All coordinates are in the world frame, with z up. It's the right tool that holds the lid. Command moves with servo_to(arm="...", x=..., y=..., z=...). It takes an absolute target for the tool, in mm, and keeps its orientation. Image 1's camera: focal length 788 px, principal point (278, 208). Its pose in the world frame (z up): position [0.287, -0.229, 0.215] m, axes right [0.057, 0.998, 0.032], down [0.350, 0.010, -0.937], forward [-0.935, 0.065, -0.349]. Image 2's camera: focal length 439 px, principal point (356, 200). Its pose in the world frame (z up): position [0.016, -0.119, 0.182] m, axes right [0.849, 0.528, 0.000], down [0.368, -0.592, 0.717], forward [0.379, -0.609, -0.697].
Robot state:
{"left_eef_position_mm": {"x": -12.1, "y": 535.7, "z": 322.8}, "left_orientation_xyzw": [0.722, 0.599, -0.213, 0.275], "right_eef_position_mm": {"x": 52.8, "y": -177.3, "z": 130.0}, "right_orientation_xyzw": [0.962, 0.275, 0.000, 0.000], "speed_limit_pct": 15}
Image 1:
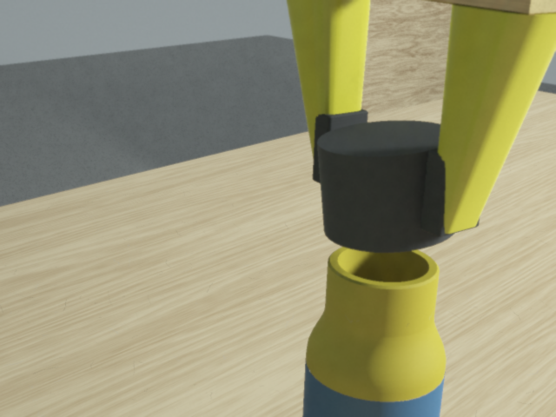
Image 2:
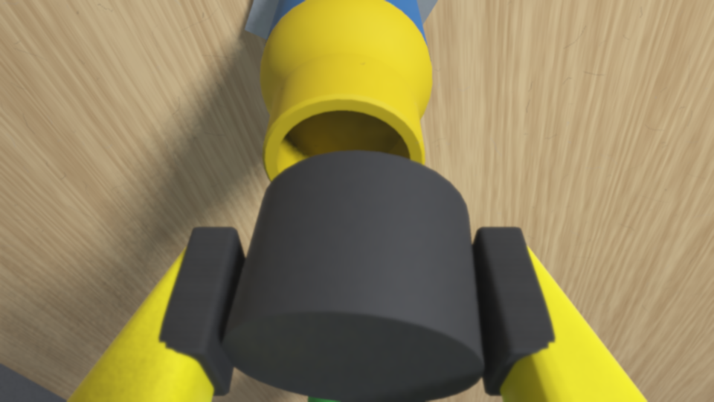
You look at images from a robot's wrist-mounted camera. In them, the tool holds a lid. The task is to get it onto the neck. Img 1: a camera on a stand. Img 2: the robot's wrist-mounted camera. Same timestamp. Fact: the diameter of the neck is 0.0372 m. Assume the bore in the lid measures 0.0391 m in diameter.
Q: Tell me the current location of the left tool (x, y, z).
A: {"x": -12.1, "y": 535.7, "z": 322.8}

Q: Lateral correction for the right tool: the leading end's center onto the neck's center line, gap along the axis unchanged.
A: servo_to(arm="right", x=47.6, y=-177.4, z=130.0)
